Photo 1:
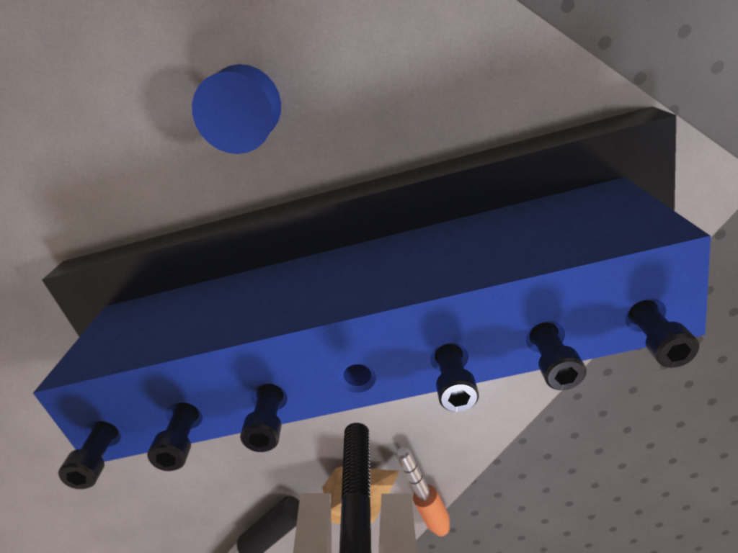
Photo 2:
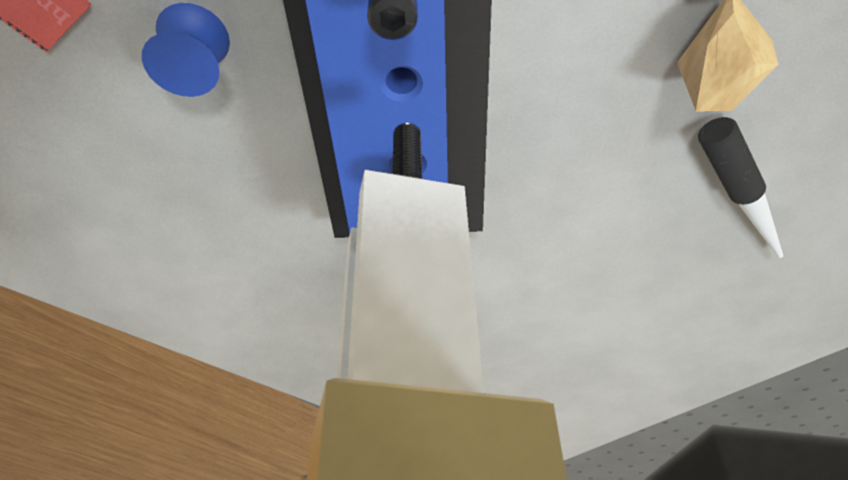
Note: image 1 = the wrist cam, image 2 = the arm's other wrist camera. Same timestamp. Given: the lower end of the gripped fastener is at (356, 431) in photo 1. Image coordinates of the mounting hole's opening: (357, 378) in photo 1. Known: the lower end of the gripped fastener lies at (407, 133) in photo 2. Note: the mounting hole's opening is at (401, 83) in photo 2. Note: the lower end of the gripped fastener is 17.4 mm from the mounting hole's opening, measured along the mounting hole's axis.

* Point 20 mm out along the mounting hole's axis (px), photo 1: (356, 436)
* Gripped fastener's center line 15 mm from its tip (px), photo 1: (356, 485)
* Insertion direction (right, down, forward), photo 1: [-0.01, -0.48, 0.88]
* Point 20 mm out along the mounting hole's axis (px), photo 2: (401, 140)
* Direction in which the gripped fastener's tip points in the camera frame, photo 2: [-0.02, -0.74, 0.68]
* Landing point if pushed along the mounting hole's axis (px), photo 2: (406, 84)
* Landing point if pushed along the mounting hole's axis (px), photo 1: (357, 381)

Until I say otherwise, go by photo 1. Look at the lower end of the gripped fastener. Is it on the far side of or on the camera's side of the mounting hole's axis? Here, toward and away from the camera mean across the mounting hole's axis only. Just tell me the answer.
Far side

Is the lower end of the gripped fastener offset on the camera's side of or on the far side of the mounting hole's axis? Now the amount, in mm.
1 mm to the far side
